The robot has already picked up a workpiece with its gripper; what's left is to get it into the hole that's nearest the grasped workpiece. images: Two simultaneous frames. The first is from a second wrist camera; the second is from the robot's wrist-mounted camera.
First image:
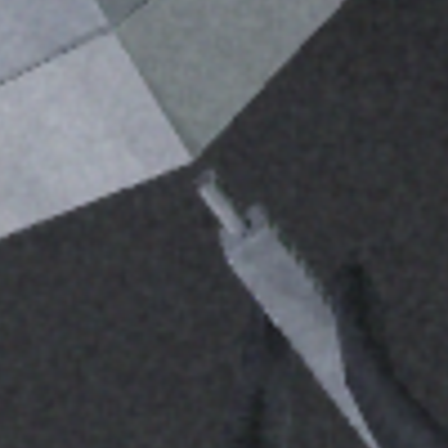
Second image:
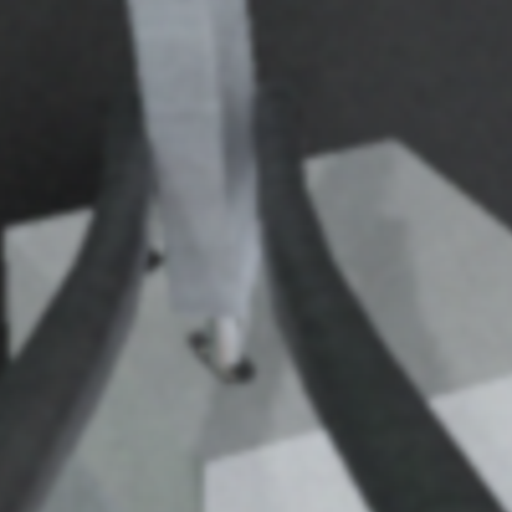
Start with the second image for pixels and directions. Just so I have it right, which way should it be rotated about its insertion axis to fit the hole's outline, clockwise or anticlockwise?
Anticlockwise

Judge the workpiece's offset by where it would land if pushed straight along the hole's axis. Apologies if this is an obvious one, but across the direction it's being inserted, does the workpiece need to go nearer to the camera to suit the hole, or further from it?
further

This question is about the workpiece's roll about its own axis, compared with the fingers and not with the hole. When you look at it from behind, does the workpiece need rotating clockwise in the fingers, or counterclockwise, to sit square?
counterclockwise

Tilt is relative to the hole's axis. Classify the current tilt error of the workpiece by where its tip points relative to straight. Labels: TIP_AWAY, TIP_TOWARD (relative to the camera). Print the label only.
TIP_AWAY

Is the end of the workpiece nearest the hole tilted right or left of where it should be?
right

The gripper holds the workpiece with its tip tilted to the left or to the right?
The tip is tilted to the right.

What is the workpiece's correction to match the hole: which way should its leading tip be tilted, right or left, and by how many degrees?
Left, 6 degrees

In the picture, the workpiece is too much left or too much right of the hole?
Too much right
